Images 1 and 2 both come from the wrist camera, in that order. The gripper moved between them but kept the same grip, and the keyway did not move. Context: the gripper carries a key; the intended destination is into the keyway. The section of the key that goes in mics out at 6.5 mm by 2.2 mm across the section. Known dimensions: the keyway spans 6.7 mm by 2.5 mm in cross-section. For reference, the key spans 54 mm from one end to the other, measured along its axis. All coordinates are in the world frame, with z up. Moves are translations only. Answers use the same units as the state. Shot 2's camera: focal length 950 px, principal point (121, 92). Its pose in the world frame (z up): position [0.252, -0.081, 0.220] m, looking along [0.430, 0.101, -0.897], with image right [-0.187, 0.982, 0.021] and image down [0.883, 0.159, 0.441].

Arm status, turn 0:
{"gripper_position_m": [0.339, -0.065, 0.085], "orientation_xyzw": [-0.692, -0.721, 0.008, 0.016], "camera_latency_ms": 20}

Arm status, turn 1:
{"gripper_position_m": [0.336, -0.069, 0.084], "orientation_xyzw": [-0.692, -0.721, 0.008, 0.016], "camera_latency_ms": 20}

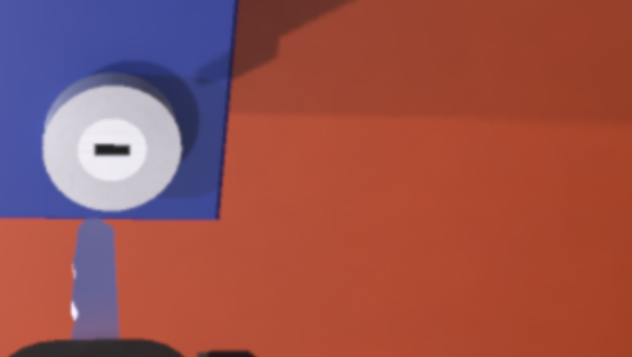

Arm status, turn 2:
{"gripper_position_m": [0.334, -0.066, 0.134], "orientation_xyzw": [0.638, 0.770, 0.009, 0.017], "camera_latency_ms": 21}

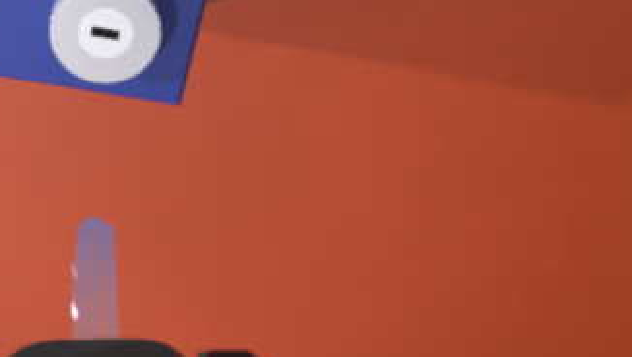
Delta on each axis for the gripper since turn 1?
[-0.002, 0.003, 0.050]
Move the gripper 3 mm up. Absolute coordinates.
[0.334, -0.066, 0.137]
